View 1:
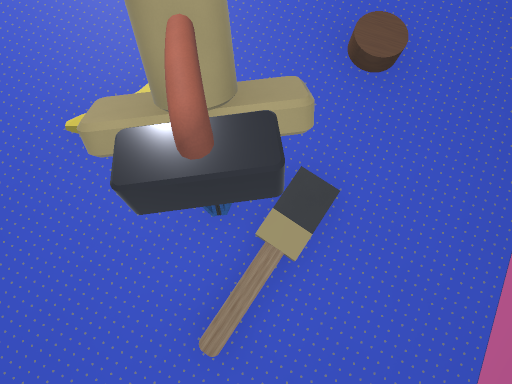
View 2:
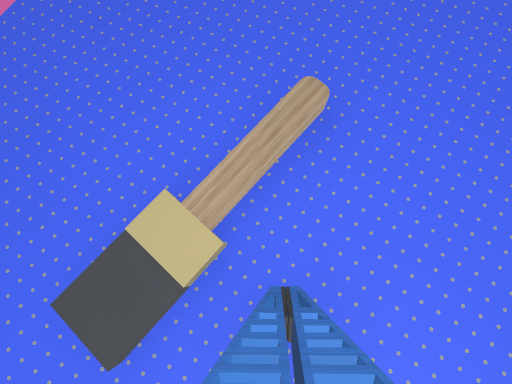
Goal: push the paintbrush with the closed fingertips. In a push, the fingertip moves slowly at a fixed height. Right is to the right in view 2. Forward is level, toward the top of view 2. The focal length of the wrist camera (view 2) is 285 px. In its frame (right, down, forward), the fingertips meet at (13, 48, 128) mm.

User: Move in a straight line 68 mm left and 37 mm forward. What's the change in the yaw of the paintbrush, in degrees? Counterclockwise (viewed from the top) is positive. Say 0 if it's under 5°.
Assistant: -27

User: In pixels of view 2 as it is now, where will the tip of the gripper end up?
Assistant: (143, 217)

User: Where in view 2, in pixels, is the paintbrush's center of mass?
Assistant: (195, 218)

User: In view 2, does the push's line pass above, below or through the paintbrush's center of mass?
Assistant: Below it

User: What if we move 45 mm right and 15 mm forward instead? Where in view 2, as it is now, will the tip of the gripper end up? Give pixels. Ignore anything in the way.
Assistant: (382, 264)
